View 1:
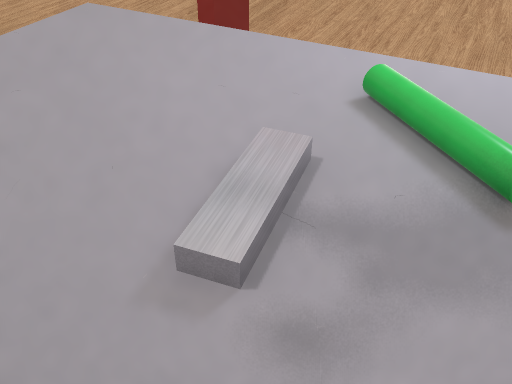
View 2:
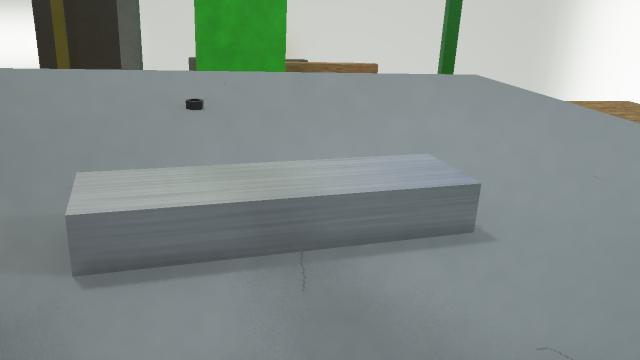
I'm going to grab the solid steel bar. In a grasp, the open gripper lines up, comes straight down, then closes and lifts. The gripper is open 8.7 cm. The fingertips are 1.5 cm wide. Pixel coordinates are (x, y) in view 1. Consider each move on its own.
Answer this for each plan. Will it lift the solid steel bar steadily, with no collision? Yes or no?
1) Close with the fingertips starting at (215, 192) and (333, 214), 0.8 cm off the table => Yes
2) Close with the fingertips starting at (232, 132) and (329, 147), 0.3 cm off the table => No
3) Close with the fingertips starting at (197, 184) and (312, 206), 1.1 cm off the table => Yes
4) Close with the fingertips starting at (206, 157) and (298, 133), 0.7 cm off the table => No
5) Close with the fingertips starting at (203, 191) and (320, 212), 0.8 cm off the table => Yes
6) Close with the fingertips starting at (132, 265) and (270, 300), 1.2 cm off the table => No
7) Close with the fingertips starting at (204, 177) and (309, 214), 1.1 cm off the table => Yes
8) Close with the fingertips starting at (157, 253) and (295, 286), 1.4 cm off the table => No
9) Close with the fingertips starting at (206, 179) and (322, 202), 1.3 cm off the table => Yes
